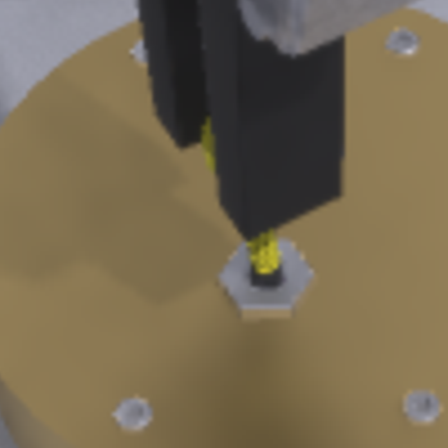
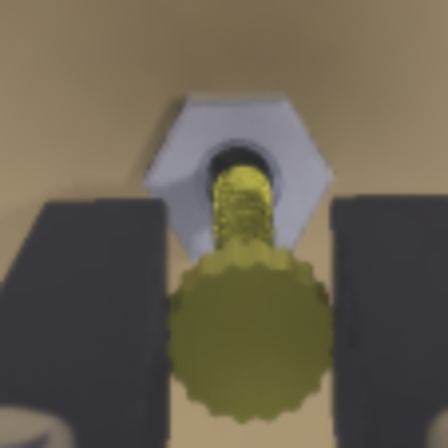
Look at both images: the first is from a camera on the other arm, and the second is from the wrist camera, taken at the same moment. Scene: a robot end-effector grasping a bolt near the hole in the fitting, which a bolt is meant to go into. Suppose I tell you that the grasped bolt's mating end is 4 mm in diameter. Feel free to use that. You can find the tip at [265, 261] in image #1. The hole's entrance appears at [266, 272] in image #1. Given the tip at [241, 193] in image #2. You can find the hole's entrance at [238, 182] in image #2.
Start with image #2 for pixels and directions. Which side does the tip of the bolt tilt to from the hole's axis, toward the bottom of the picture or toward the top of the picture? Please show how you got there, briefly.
Tip at [241, 193]
20 mm back along its center line: [248, 295]
If it were straight, that would be at [241, 269]
The difference has a component of 26.4 px toward the bottom of the picture
At about 16.55 px/mm, that's 26.4 / 16.55 = 1.6 mm
Its tail end leans asin(1.6 / 20) = 5° that way, so its tip points toward the top of the picture
Final answer: Up
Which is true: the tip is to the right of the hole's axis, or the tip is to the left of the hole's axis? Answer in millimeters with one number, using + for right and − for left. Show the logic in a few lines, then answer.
Tip at [241, 193], hole at [238, 182]
Gap along the axis ≈ 2.8 mm
Pushed straight in, it lands at [241, 184]
Its miss has a component of 3.2 px right
Scale that way ≈ 14.78 px/mm
Offset = 3.2 / 14.78 = 0.2 mm
Final answer: 0.2
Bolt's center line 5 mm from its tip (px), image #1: [261, 240]
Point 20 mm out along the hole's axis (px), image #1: [258, 177]
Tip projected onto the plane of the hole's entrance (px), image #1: [266, 273]
